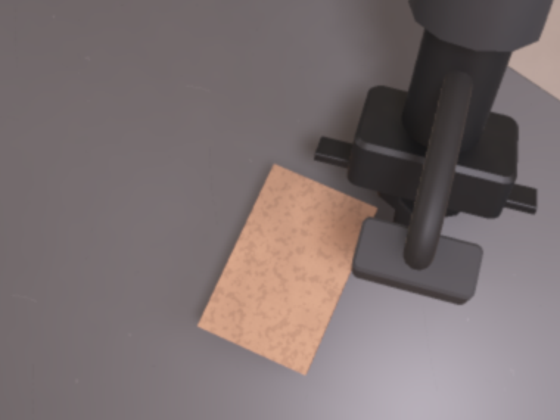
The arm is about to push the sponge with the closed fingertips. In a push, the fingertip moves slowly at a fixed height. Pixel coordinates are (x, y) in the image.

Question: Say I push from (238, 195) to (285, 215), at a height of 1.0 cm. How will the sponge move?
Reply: It slides, and turns clockwise by about 20° (seen from above).
